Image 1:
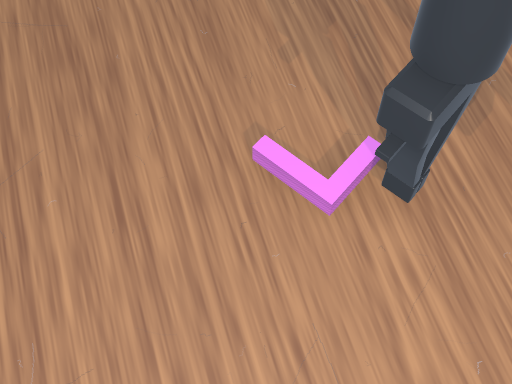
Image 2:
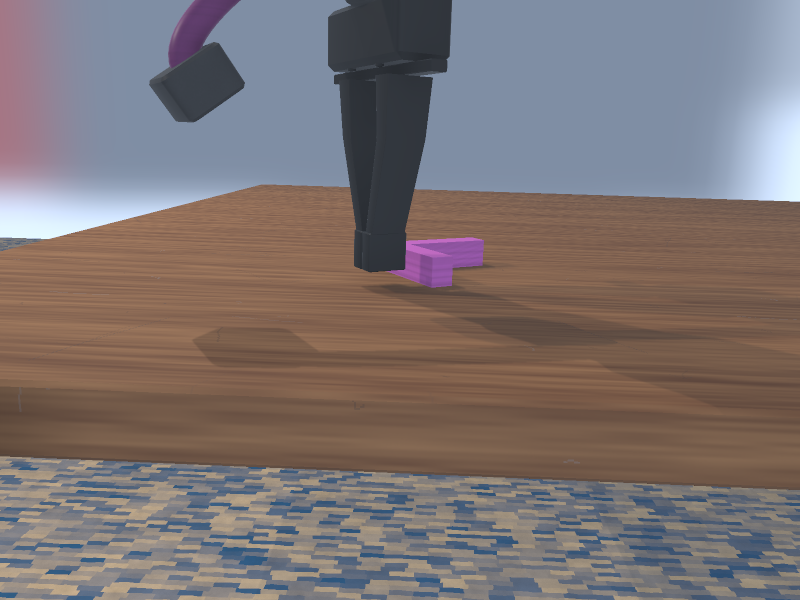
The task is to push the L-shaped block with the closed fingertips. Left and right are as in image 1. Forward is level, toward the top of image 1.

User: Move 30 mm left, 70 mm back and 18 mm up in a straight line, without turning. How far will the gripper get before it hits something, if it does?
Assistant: All the way
